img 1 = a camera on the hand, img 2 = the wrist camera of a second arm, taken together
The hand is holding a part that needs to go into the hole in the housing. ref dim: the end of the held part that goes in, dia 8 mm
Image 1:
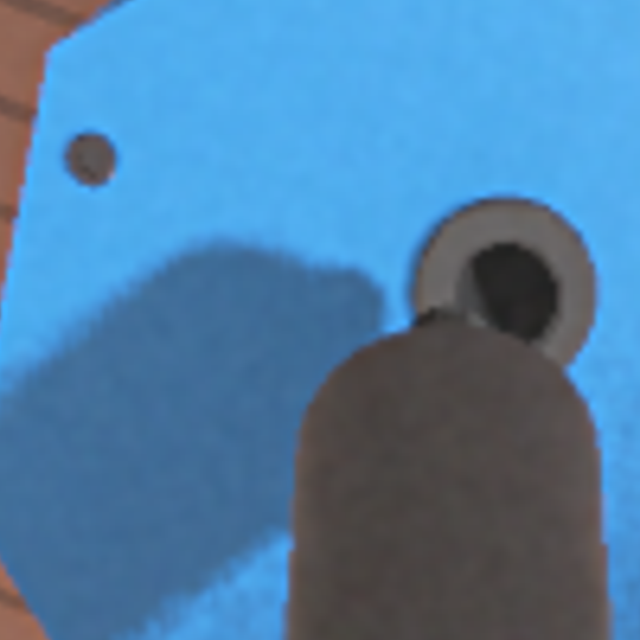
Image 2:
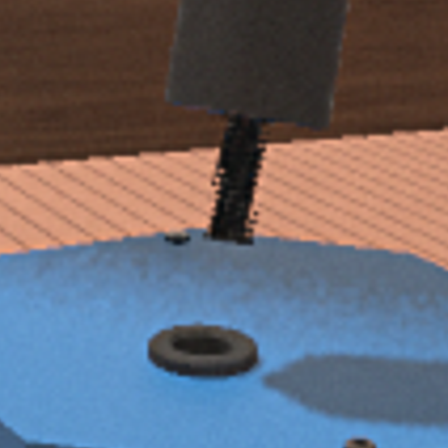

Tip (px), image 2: [227, 241]
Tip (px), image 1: [448, 346]
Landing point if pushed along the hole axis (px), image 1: [463, 296]
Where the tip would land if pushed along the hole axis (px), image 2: [221, 349]
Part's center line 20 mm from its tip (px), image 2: [248, 105]
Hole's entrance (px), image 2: [203, 342]
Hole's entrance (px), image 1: [505, 299]
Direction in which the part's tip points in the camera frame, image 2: [-0.16, 0.98, 0.10]
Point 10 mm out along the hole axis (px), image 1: [498, 328]

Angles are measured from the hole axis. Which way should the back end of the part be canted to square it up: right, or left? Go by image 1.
It should be canted left.

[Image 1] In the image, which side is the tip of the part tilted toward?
Left
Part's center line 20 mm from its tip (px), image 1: [448, 476]
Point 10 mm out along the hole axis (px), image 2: [206, 280]

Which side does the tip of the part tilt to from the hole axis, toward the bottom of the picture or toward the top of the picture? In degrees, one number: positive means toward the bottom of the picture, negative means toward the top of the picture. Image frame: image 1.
-14.4

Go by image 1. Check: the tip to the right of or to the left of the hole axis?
Left

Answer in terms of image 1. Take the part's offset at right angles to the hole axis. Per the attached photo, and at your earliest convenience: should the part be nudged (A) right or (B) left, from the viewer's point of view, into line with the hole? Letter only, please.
A

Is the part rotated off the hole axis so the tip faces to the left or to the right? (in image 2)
Left

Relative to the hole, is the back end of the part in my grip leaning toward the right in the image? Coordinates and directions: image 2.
Yes
